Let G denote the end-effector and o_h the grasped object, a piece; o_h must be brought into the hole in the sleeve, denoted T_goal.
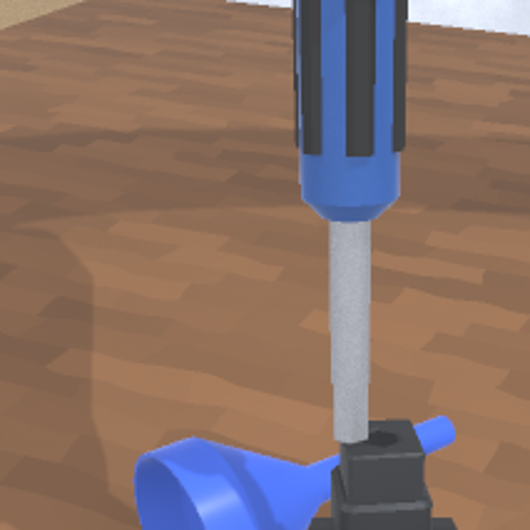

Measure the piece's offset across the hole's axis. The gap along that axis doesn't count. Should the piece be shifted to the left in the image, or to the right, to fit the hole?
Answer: It should be shifted to the right.
